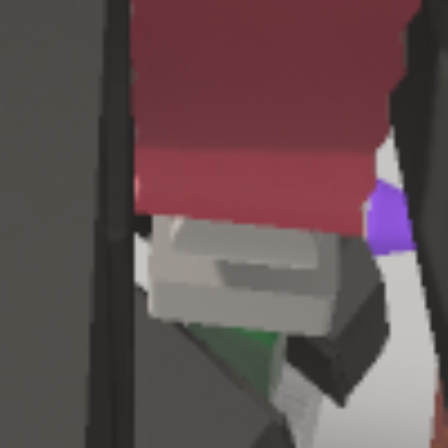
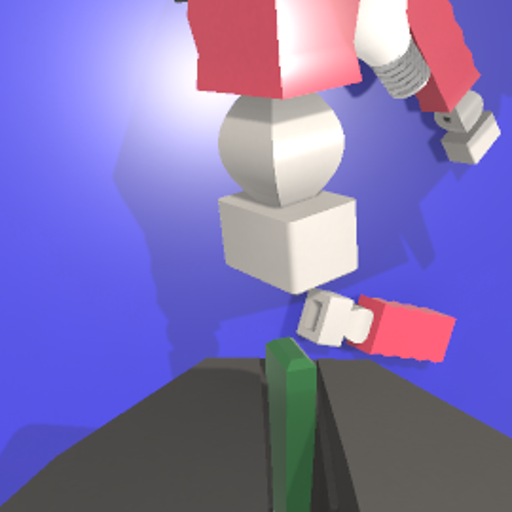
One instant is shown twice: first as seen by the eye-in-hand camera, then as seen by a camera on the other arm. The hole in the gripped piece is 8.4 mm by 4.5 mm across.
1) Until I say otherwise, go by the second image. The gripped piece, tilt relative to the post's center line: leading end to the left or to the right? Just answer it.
right

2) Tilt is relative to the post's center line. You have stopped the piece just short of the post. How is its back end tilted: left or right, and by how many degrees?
Left, 4°

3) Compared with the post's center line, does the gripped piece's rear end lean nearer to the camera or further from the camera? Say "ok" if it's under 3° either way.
ok

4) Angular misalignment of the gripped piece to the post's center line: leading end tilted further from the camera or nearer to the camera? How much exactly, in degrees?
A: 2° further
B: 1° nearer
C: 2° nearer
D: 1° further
A

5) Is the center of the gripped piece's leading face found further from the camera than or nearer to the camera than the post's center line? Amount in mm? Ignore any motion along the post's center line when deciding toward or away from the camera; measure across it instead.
0.1 mm further

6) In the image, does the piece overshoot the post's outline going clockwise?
No.
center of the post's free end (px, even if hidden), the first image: (238, 302)
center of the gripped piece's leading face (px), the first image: (241, 264)
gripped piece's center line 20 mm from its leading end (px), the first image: (251, 156)
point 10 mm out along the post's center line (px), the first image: (239, 267)
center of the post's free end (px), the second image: (290, 347)
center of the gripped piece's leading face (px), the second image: (289, 267)
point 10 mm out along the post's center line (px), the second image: (290, 273)
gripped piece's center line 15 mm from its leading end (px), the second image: (279, 142)
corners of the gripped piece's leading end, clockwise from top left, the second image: (223, 265), (285, 242), (360, 269), (294, 297)
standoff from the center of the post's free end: 10.8 mm
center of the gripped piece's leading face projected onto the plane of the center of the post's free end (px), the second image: (289, 347)
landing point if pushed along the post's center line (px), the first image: (240, 302)
